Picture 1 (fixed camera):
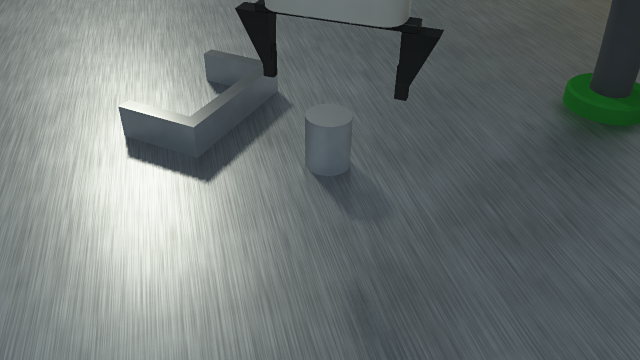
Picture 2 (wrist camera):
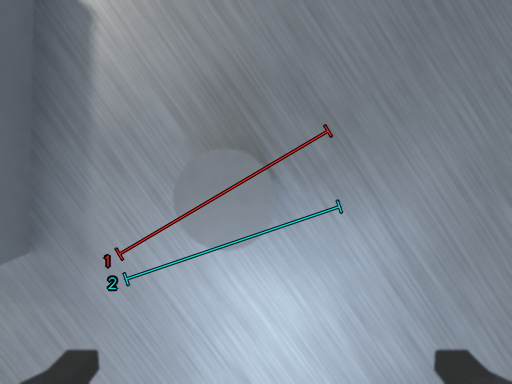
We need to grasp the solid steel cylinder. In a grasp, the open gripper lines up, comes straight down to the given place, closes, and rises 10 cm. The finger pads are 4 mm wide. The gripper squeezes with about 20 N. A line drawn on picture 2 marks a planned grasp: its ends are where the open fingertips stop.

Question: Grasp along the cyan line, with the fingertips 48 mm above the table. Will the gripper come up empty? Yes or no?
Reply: Yes
